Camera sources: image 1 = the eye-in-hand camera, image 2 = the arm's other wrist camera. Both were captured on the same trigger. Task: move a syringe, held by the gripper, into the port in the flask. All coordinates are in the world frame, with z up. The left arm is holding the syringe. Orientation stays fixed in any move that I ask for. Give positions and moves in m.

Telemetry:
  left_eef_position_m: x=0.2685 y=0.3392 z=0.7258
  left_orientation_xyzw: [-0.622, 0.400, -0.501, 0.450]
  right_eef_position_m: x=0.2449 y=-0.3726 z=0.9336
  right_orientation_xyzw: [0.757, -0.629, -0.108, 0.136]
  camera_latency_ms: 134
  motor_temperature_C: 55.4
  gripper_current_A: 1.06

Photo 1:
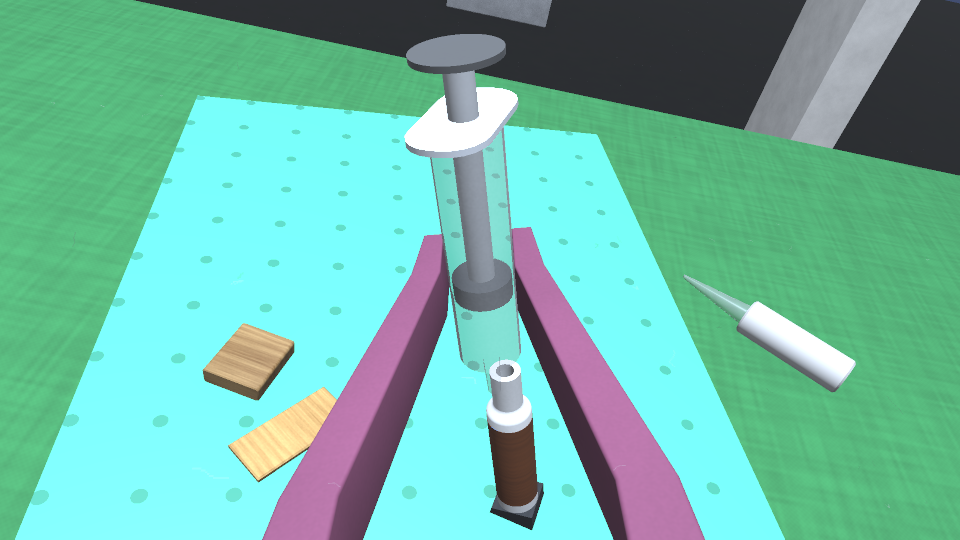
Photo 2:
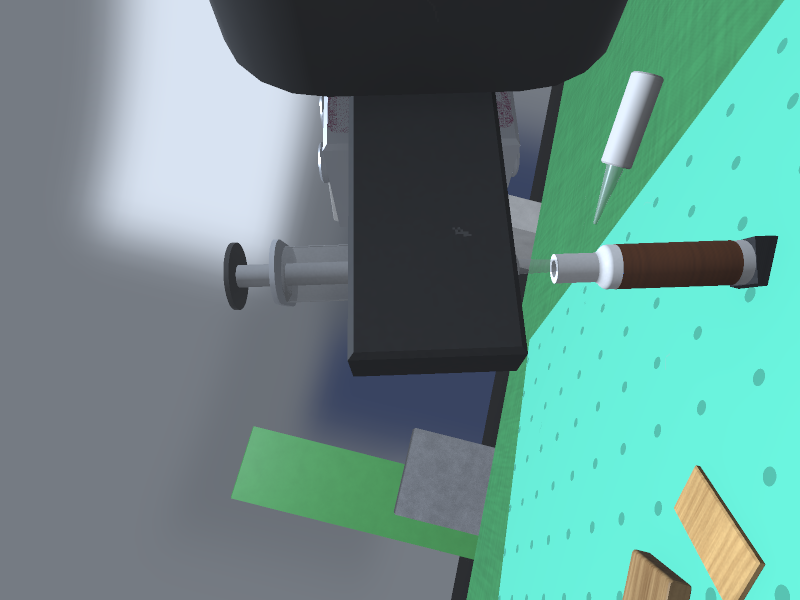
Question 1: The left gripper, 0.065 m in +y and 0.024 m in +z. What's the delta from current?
x=0.0000 y=0.0650 z=0.0240
